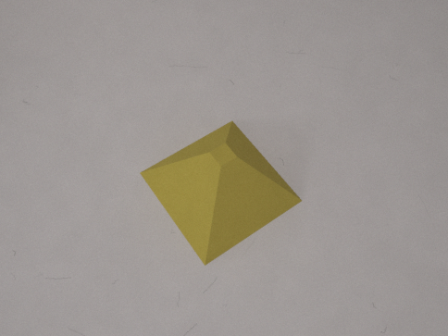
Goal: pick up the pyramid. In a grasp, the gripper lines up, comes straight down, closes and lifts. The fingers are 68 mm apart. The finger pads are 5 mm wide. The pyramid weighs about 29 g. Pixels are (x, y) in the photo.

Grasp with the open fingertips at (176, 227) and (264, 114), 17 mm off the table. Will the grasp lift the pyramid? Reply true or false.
false
